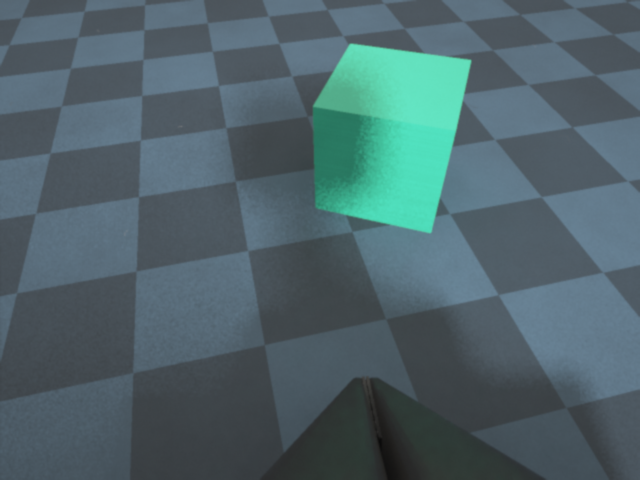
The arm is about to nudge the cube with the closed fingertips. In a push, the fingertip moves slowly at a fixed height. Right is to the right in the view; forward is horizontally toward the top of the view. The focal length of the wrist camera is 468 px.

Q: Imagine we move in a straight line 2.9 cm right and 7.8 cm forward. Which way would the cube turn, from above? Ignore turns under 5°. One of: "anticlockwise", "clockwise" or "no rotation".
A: anticlockwise

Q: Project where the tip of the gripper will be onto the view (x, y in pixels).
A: (436, 184)

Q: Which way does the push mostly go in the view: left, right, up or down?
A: up

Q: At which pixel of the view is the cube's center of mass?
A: (390, 137)
